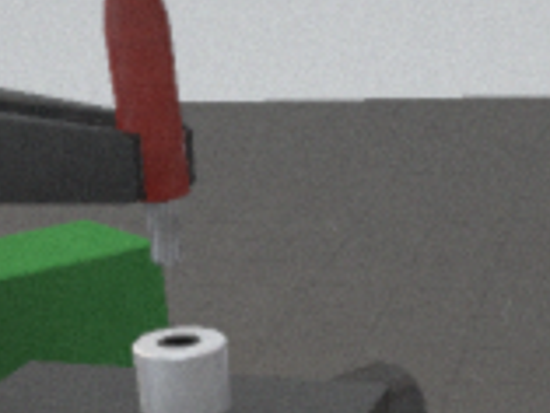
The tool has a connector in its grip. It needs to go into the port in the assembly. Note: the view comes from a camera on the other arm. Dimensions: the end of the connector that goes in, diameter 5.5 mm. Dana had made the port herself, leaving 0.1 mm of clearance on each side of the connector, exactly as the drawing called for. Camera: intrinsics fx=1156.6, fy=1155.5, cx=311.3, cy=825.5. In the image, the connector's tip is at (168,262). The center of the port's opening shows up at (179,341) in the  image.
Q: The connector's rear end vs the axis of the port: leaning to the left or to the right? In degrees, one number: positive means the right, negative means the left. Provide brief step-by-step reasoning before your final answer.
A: Leading end at (168,262)
30 mm back along its center line: (141,62)
If it were straight, that would be at (145,60)
The difference has a component of 3.7 px to the left
At about 6.28 px/mm, that's 3.7 / 6.28 = 0.6 mm
Its rear end leans asin(0.6 / 30) = 1° that way, so its leading end points to the right
Answer: -1
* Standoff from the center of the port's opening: 13.8 mm
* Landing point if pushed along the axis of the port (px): (177,343)
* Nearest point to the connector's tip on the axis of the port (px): (170,260)
